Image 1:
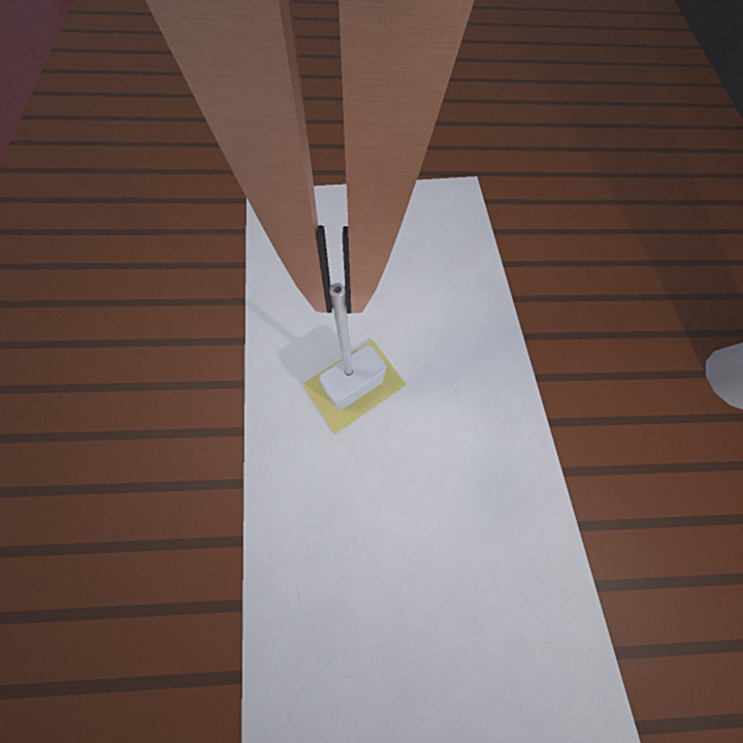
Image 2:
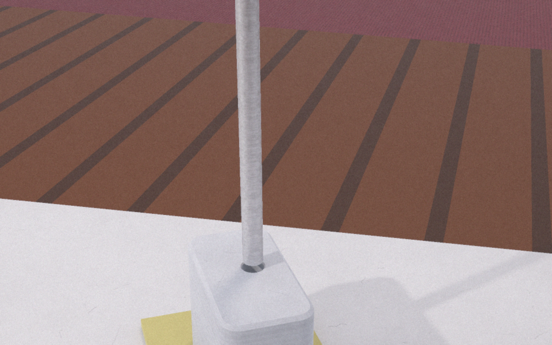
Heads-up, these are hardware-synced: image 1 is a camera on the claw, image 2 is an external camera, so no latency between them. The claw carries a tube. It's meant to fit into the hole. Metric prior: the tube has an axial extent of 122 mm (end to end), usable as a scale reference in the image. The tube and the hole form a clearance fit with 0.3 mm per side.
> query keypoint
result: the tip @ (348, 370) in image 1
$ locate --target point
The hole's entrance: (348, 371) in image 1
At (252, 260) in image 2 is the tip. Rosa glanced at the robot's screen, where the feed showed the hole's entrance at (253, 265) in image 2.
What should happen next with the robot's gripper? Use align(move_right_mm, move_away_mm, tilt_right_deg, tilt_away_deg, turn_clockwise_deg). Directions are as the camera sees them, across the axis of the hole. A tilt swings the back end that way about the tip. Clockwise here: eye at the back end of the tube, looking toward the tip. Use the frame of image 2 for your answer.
align(0.0, 0.0, 1, 0, 0)
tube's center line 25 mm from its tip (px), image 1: (347, 361)
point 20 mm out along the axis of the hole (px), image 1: (347, 364)
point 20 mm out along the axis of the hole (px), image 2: (252, 212)
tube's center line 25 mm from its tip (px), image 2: (251, 192)
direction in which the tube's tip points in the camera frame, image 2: [0.01, 0.90, 0.44]
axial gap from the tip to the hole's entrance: 2 mm
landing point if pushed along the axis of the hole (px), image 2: (253, 265)
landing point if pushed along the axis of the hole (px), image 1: (348, 371)
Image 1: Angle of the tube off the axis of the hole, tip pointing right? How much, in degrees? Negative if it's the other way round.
0
